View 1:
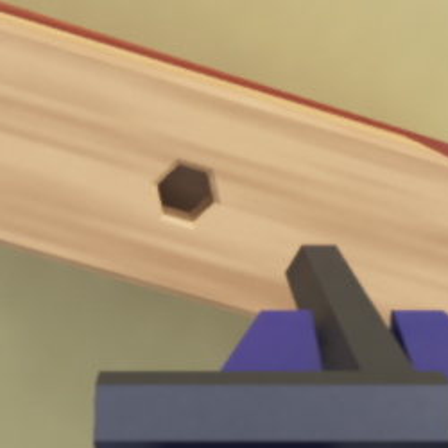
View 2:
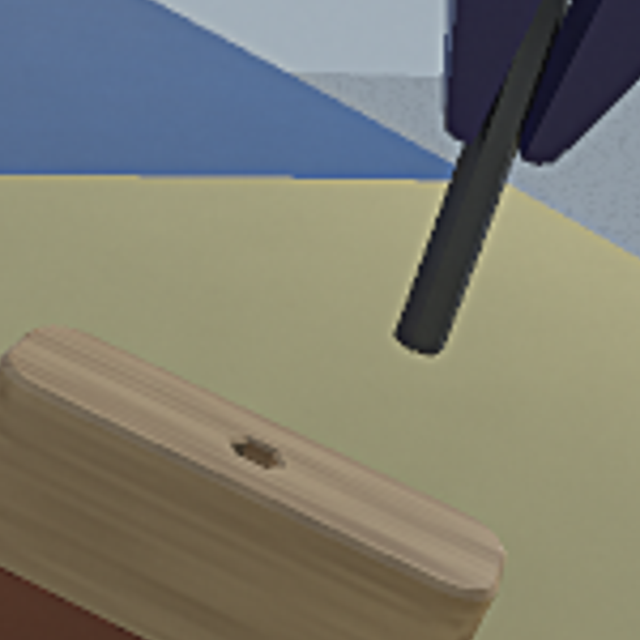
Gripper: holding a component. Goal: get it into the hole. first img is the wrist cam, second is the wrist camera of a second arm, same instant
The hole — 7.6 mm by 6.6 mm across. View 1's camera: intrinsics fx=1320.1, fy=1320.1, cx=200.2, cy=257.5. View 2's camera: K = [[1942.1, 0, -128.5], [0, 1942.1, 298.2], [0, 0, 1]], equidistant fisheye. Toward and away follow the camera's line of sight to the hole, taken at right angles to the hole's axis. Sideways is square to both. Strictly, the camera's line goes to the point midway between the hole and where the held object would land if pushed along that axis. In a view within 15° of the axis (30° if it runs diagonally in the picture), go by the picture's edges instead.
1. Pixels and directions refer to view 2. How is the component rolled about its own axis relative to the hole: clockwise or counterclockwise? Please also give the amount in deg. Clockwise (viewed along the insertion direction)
counterclockwise, 17°

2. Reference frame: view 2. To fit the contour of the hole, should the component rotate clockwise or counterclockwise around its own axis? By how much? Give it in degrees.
clockwise, 17°

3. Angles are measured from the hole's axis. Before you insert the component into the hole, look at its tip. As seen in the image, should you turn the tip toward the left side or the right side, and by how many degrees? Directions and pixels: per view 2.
The left side, 4 degrees

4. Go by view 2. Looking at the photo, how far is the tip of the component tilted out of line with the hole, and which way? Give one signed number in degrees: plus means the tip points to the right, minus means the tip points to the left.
4°

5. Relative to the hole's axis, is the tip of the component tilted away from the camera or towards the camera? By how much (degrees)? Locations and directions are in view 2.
0°

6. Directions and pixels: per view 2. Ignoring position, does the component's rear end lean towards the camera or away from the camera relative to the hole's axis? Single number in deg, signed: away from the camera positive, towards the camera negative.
0

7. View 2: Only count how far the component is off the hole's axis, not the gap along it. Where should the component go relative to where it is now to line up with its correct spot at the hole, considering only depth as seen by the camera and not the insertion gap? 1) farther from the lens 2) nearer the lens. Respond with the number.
1

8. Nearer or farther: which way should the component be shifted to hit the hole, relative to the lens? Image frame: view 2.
Farther

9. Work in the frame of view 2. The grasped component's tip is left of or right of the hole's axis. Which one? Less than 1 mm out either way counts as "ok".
right

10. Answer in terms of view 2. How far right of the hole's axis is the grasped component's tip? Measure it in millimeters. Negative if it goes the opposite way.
13.8
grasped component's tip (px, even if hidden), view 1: (317, 272)
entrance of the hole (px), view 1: (185, 194)
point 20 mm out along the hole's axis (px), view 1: (195, 221)
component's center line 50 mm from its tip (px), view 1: (380, 402)
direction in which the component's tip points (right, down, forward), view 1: [0.00, -0.17, 0.99]
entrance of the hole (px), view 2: (257, 451)
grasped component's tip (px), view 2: (417, 346)
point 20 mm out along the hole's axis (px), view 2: (313, 325)
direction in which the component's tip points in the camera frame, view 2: [-0.24, 0.90, 0.37]
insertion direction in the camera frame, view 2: [-0.30, 0.87, 0.39]
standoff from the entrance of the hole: 23.9 mm
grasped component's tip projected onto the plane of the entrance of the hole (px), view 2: (346, 497)
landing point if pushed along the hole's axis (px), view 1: (289, 233)

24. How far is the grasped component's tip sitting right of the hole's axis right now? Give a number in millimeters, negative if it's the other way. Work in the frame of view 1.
12.9

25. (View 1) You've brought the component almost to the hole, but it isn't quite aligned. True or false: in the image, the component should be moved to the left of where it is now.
True
